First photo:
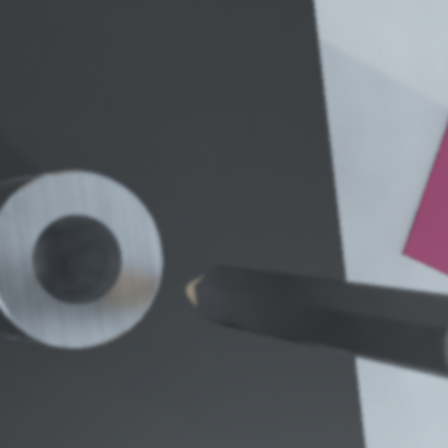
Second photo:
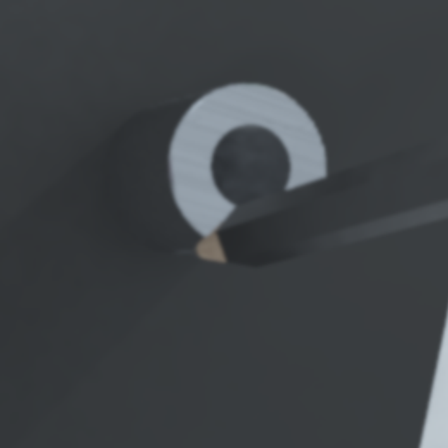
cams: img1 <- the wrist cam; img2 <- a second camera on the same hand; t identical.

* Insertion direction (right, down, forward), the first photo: [-0.57, -0.03, 0.82]
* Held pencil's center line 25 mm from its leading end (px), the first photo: (234, 297)
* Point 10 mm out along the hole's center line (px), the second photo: (278, 162)
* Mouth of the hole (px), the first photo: (77, 259)
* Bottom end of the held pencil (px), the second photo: (193, 252)
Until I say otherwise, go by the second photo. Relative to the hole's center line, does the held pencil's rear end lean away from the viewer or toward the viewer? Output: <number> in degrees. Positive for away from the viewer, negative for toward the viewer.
1
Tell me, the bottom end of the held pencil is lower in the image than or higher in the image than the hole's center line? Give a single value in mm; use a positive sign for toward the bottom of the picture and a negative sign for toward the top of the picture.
13.4
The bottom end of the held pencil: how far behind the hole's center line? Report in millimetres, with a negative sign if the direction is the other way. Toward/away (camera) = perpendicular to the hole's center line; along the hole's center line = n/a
-12.4
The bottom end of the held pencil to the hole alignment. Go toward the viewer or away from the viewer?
Away
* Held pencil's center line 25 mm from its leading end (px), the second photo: (262, 232)
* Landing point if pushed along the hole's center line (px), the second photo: (188, 253)
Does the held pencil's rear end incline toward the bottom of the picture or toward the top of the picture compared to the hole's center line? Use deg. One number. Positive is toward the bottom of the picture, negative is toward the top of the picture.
-6
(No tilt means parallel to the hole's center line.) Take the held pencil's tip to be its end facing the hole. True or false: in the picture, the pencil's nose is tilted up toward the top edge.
False
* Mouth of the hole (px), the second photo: (251, 166)
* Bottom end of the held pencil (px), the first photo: (187, 289)
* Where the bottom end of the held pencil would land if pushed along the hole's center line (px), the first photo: (182, 289)
